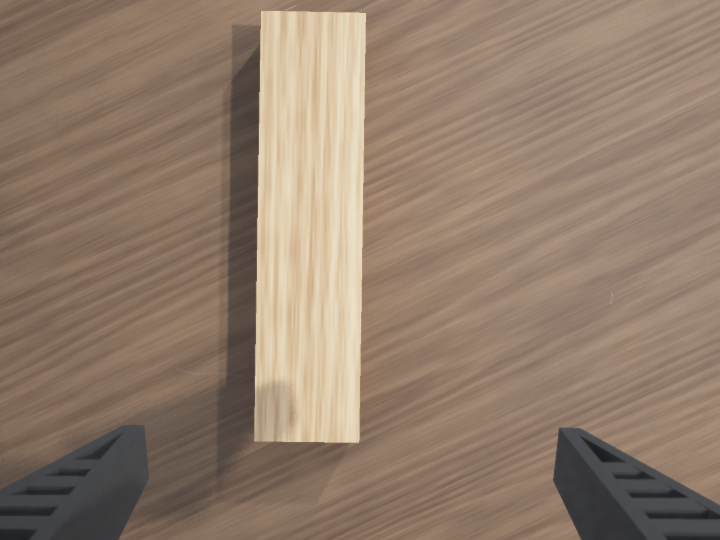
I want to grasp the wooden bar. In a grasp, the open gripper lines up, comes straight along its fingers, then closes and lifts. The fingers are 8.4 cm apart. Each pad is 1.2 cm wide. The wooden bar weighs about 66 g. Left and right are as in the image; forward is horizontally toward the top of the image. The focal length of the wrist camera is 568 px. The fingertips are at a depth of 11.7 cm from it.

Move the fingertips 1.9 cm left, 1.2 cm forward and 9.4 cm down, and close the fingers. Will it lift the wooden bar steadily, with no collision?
Yes.

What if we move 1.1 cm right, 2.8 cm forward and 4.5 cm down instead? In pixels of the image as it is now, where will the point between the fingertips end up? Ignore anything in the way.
(391, 305)

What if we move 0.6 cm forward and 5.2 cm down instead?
(352, 376)
